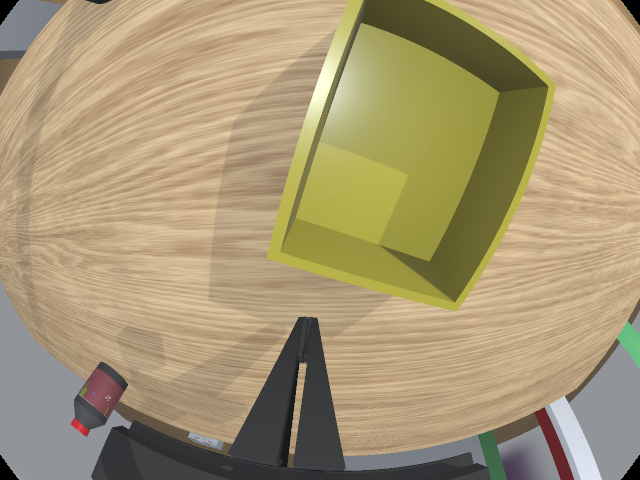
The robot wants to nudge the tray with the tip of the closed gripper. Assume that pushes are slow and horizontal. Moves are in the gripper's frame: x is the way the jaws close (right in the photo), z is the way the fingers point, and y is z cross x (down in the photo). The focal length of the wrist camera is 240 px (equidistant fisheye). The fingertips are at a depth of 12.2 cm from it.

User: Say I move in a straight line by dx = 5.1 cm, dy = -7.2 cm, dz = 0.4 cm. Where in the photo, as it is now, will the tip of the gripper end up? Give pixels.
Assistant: [430, 188]

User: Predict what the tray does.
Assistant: It slides, and turns counterclockwise by about 20° (seen from above).
